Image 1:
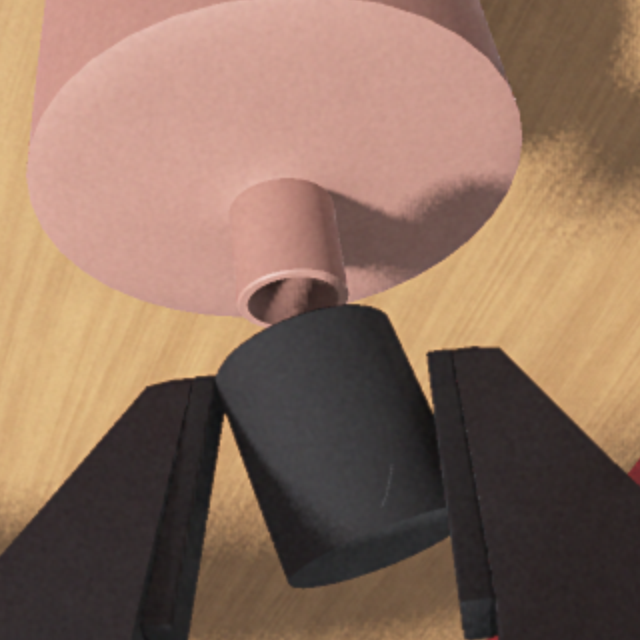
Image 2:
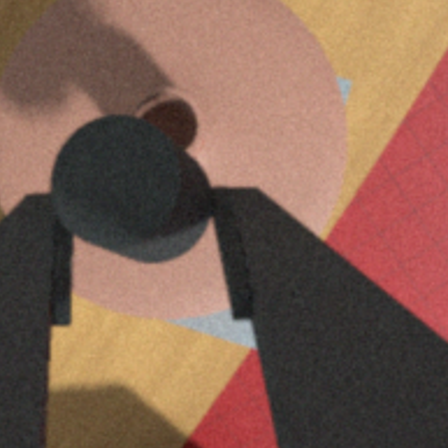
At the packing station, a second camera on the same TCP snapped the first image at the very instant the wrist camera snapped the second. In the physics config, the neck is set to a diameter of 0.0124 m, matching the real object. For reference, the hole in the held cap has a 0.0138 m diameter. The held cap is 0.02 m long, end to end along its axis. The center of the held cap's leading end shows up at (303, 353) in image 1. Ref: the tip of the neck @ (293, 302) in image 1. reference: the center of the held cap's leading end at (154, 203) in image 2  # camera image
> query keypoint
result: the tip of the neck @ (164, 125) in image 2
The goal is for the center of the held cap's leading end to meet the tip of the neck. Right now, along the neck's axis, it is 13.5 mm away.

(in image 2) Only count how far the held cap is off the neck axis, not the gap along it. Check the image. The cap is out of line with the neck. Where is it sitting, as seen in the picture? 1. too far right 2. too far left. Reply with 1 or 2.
2
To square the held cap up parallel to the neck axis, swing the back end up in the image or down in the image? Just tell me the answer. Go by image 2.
Down
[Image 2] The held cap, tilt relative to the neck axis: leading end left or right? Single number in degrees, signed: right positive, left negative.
+12.6
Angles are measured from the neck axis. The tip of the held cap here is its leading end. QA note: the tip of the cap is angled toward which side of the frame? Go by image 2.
Right
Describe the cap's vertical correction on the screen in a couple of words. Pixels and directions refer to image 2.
Move it up
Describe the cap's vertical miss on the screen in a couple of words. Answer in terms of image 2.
Too far down
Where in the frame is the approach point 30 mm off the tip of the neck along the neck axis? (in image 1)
(329, 562)
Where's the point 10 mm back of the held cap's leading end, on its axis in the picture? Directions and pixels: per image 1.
(342, 448)
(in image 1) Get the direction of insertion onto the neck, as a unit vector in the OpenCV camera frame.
[-0.14, -0.71, 0.69]
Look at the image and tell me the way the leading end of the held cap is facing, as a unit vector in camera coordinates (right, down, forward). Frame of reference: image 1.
[-0.36, -0.71, 0.60]
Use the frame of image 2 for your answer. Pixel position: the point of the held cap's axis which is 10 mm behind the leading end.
(135, 192)
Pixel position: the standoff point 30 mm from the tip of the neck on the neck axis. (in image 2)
(158, 97)
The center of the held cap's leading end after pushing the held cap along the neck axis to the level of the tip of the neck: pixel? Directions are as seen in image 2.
(157, 208)
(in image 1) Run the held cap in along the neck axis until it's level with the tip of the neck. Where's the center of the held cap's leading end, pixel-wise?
(287, 235)
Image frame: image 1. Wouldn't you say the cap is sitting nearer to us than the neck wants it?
Yes
